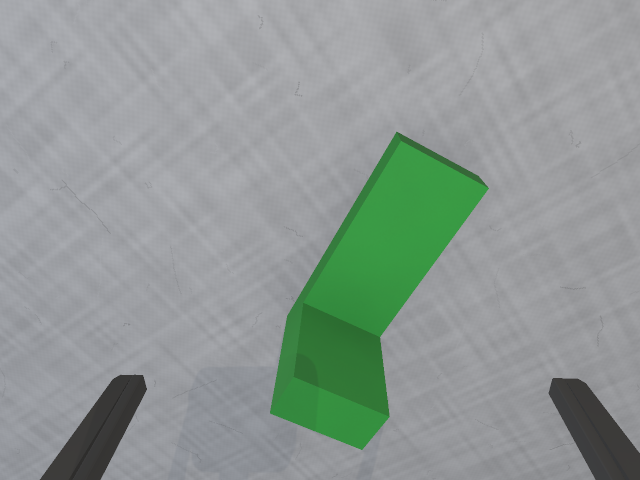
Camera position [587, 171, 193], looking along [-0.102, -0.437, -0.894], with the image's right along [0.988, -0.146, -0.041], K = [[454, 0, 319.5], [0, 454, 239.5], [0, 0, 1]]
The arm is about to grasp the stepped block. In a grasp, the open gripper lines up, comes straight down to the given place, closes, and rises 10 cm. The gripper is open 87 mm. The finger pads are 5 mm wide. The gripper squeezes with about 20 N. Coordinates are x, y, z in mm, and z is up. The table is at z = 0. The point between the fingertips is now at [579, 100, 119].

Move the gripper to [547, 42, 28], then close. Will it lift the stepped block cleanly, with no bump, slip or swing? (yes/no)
no

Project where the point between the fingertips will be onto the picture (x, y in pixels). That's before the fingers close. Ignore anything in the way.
[289, 339]
